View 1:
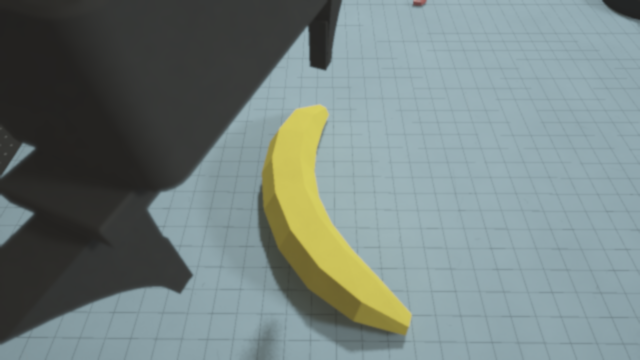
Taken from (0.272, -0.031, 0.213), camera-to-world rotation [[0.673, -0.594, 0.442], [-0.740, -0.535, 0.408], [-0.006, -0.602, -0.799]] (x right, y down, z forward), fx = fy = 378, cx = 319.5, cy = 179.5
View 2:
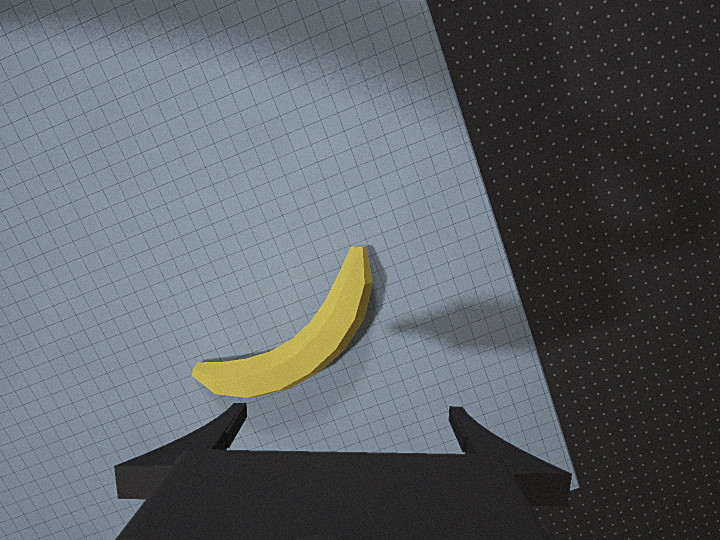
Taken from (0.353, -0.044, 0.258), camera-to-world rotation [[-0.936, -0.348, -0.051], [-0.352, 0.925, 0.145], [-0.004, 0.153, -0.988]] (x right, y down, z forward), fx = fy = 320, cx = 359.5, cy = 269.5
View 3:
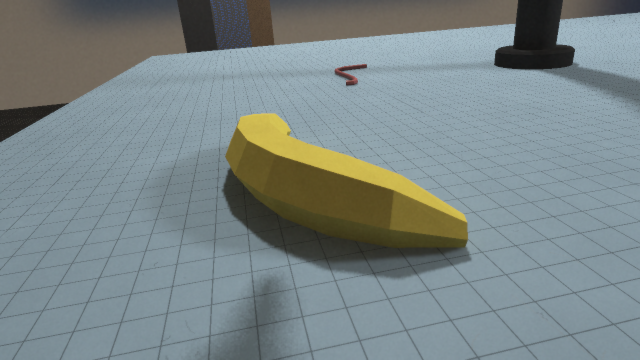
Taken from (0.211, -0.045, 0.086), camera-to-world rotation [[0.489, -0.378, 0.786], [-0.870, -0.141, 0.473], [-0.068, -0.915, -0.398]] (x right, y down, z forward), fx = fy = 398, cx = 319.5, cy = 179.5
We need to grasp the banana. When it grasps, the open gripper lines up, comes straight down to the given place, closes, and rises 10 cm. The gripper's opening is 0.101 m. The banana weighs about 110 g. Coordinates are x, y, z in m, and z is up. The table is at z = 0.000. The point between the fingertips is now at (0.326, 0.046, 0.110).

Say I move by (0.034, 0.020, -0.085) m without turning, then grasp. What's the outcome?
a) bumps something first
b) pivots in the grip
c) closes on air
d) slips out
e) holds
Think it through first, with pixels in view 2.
Open fingertips: (236, 353) and (367, 355)
Their height above the table: 0.025 m
Way in: clear.
The fingers overlap it by 0.005 m from their tips.
They meet a corner or a slope.
That's too steep for friction to hold.
Answer: d
